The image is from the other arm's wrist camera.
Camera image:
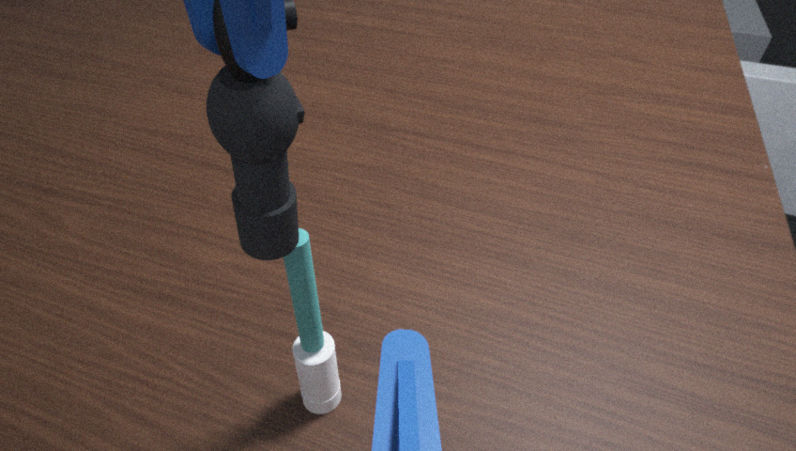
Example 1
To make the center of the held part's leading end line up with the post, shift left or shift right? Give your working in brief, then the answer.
Leading end at (269, 238), post at (293, 233)
Gap along the axis ≈ 1.1 mm
Pushed straight on, it lands at (270, 241)
Its miss has a component of 24.2 px left
Scale that way ≈ 3.73 px/mm
Offset = 24.2 / 3.73 = 6.5 mm
Answer: right

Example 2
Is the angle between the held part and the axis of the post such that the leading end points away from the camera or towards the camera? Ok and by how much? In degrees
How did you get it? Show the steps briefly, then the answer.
If it were straight, the held part would be seen about 49° from end-on
It's seen about 42° from end-on
Its tail end leans 49 - 42 = 7° towards the camera, so its leading end points away from the camera
Answer: away, 7°

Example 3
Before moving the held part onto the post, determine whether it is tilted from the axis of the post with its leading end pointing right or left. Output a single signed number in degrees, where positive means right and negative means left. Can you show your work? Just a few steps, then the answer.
Leading end at (269, 238)
30 mm back along its center line: (258, 150)
If it were straight, that would be at (248, 143)
The difference has a component of 8.6 px right
At about 4.51 px/mm, that's 8.6 / 4.51 = 1.9 mm
Its tail end leans asin(1.9 / 30) = 4° that way, so its leading end points left
Answer: -4

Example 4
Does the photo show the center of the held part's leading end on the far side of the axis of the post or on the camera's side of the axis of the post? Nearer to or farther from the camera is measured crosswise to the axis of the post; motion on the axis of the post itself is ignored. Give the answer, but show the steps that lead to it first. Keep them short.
Leading end at (269, 238), post at (293, 233)
Gap along the axis ≈ 1.1 mm
Pushed straight on, it lands at (270, 241)
Its miss has a component of 4.0 px towards the camera
Scale that way ≈ 2.41 px/mm
Offset = 4.0 / 2.41 = 1.7 mm
Answer: camera's side

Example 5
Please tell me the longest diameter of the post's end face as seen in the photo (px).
18 px

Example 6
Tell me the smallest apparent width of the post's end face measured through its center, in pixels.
11 px

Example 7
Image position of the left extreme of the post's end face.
(284, 235)

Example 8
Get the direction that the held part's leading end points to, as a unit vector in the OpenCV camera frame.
[-0.10, 0.68, 0.73]

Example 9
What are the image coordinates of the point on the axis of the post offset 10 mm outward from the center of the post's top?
(288, 205)

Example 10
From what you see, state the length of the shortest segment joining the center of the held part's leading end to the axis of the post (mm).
6.7 mm
